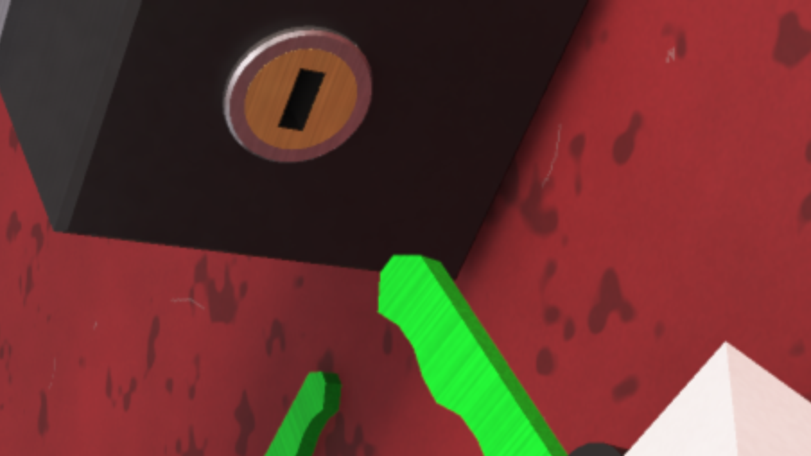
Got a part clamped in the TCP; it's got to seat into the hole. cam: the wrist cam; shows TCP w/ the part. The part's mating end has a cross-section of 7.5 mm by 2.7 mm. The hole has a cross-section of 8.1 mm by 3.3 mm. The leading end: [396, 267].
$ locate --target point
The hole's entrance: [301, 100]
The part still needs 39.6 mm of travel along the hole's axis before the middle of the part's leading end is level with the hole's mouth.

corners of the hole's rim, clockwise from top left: [300, 67], [326, 72], [302, 131], [277, 127]
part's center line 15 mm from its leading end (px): [460, 367]
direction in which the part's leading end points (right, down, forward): [-0.47, -0.71, 0.52]
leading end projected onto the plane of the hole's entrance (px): [277, 53]
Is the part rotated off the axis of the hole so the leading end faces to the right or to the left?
left
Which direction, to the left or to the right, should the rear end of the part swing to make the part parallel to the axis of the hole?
left
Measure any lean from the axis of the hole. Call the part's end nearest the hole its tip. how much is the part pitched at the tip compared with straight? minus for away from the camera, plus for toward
+4.6°
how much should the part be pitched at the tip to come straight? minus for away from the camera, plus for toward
-4.6°
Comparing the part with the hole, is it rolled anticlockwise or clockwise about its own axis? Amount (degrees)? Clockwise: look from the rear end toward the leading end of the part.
13.6° clockwise
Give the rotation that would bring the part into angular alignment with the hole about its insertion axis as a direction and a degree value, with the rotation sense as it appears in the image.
anticlockwise 13.6 deg
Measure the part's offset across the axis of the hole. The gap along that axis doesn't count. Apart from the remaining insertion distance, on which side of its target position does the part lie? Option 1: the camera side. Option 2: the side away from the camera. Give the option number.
1
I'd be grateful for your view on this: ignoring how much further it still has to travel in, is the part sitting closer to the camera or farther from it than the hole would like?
closer
